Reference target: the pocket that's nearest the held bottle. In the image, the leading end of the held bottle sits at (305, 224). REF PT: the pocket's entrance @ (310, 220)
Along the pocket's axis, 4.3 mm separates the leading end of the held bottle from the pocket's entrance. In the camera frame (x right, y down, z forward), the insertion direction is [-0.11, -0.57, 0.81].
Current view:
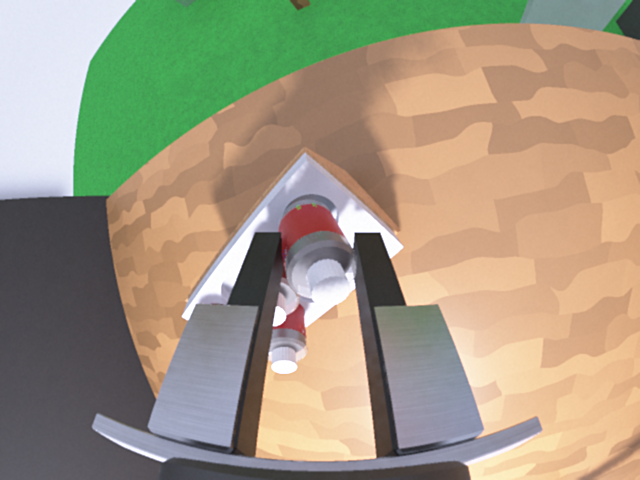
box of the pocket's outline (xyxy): [282, 194, 338, 244]
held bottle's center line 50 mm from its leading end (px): (324, 275)
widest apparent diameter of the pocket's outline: 57 px
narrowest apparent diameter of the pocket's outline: 50 px
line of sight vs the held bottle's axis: 30°
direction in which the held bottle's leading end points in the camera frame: [-0.23, -0.56, 0.79]
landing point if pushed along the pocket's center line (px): (305, 220)

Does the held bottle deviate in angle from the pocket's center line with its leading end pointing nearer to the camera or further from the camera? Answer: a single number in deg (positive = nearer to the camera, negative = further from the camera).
1

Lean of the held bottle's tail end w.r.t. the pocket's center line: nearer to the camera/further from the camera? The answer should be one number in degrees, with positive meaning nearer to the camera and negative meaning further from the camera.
-1

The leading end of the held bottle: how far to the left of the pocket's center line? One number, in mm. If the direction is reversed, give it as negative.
3.7

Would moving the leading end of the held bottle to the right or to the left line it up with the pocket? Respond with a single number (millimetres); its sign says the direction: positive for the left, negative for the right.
-3.7

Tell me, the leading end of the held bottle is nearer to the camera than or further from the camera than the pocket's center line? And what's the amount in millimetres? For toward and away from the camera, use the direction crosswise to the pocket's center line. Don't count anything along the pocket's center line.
nearer, 0.4 mm

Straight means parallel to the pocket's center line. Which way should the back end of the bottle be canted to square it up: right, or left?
It should be canted left.
